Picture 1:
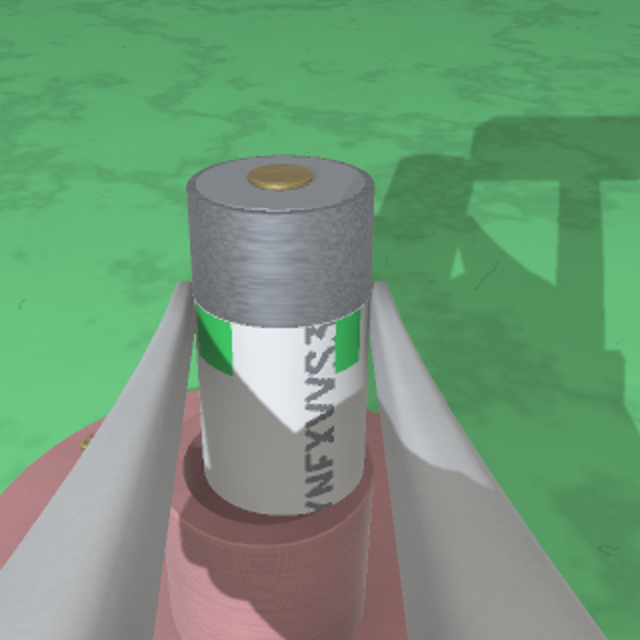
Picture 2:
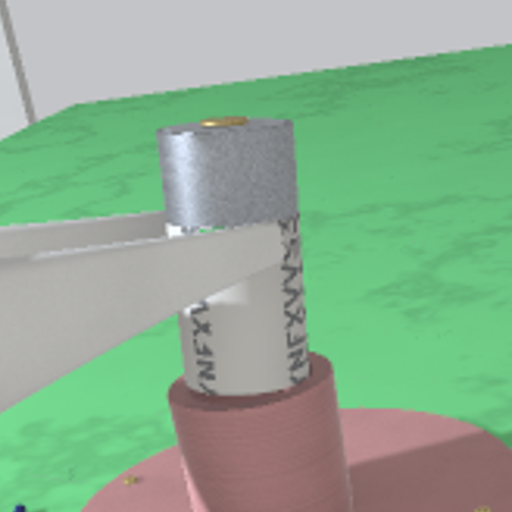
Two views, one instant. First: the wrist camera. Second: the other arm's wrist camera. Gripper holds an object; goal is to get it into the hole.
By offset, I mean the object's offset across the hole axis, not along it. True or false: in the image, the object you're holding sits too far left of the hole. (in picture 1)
False
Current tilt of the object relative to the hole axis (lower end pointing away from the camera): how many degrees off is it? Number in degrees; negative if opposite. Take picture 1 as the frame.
-6
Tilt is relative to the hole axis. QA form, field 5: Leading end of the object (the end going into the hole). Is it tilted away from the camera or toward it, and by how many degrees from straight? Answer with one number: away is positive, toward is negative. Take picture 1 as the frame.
-6°
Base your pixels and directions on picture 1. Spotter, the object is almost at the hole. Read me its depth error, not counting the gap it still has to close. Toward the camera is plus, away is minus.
+2.4 mm
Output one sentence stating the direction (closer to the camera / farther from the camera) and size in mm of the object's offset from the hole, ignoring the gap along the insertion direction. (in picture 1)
The object is 2.4 mm closer to the camera.
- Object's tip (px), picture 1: [284, 463]
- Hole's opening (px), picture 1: [265, 461]
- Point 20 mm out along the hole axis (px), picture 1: [264, 386]
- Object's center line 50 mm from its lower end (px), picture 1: [281, 238]
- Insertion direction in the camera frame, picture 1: [0.00, 0.85, 0.53]
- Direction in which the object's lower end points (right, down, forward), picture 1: [0.01, 0.90, 0.43]
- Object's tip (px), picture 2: [247, 377]
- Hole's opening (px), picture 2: [249, 378]
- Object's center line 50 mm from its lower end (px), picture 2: [229, 174]
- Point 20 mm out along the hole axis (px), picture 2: [235, 304]
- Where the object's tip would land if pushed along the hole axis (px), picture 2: [248, 384]
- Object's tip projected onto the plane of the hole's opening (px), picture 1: [284, 469]
